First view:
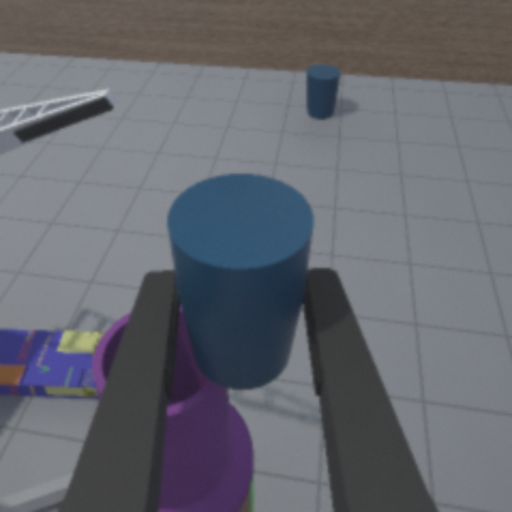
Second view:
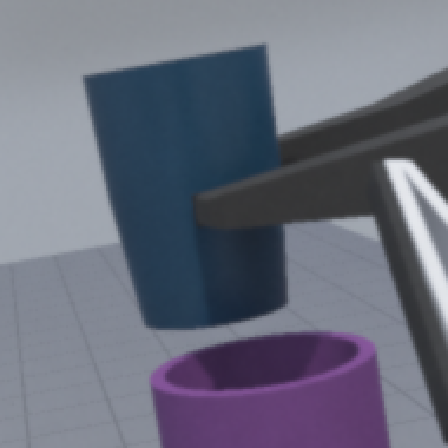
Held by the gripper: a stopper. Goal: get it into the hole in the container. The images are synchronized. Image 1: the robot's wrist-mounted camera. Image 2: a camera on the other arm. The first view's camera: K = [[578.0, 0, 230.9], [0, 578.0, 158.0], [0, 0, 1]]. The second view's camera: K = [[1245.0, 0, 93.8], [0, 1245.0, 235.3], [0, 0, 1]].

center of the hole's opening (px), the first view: [160, 354]
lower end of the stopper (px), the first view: [241, 346]
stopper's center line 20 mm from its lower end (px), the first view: [241, 283]
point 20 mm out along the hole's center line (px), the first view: [152, 293]
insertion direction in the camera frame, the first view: [0.02, 0.83, 0.56]
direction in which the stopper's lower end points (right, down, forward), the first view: [0.02, 0.83, 0.56]
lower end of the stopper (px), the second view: [215, 311]
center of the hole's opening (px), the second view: [260, 361]
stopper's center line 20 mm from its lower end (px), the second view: [193, 179]
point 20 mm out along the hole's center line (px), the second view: [237, 215]
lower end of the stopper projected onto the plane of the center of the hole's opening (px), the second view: [219, 337]
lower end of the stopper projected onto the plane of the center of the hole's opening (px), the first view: [241, 358]
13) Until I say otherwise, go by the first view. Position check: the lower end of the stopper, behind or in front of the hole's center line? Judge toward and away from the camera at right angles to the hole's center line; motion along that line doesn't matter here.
in front
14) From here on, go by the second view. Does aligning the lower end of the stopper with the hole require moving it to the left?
no
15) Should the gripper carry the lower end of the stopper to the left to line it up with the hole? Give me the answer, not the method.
no
